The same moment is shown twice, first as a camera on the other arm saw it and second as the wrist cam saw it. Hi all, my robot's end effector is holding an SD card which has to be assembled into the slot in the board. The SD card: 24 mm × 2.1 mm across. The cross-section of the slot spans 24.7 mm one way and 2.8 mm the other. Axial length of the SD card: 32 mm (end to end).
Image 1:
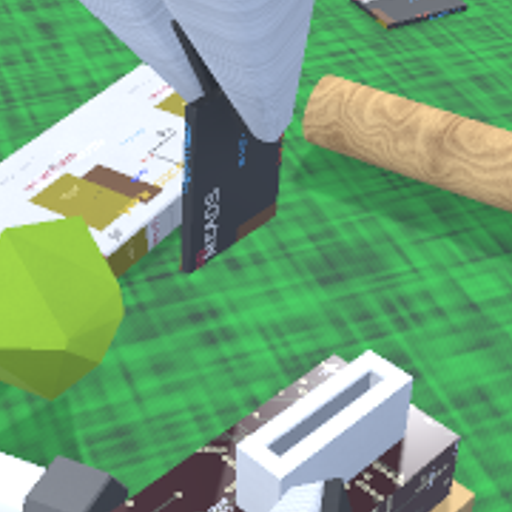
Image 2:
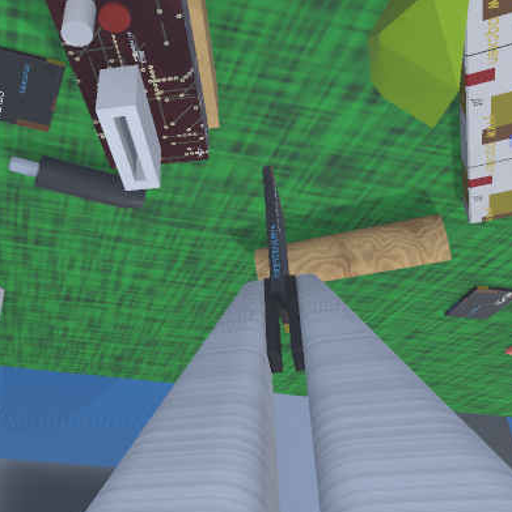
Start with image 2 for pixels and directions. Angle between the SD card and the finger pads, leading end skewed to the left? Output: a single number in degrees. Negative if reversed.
-3
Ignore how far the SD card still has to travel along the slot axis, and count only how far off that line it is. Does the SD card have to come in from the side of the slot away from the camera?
Yes
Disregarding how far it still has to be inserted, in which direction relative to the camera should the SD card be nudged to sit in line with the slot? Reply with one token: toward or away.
toward
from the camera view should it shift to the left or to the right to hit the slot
to the left
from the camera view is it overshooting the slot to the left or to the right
to the right
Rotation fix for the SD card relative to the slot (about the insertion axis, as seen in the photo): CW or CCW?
CW
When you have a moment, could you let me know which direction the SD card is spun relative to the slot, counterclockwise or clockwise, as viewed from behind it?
Counterclockwise
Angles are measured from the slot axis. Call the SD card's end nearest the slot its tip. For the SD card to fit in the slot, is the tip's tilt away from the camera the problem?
No
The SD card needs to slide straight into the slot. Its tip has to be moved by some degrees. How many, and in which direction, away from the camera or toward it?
3 degrees, away from the camera.
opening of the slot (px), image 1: (327, 410)
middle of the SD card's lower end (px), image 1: (229, 242)
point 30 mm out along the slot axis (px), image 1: (338, 262)
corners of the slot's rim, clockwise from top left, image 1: (266, 445), (371, 369), (384, 377), (279, 455)
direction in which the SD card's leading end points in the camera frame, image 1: [-0.06, 0.76, 0.64]
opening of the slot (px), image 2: (130, 151)
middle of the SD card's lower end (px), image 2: (273, 193)
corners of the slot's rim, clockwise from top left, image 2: (113, 118), (124, 117), (145, 181), (135, 182)
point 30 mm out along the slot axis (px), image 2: (123, 254)
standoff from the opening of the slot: 8 mm
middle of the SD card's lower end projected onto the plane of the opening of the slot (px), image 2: (270, 167)
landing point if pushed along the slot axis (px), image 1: (229, 280)
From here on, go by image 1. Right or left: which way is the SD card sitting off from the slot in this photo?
left
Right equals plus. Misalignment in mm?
-17 mm
